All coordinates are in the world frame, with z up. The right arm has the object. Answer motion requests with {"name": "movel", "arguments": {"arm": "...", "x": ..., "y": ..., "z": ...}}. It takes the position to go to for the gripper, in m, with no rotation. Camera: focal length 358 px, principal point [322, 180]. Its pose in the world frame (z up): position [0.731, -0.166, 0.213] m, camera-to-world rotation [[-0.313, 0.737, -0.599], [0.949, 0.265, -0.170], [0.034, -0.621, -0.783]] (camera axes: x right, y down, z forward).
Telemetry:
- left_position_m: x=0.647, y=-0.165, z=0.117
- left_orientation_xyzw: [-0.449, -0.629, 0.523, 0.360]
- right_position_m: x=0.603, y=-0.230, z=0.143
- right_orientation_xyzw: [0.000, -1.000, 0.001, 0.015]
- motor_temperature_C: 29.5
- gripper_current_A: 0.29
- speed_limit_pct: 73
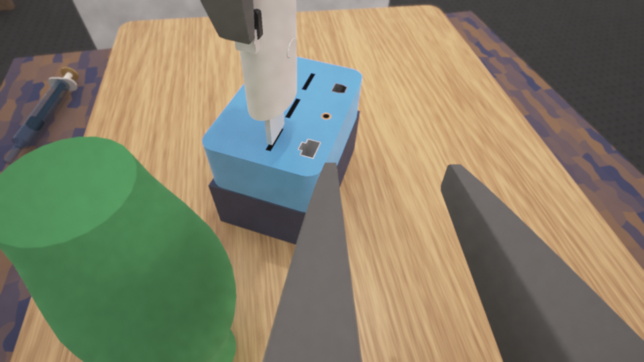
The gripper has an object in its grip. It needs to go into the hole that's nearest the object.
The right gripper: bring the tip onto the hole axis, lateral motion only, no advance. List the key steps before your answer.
Now at x=0.603, y=-0.230, z=0.143
Move by x=0.002, y=0.000, z=0.000
x: 0.603 + 0.002 = 0.605
y: -0.230 + 0.000 = -0.230
z: 0.143 + 0.000 = 0.143
So: {"name": "movel", "arguments": {"arm": "right", "x": 0.605, "y": -0.230, "z": 0.143}}
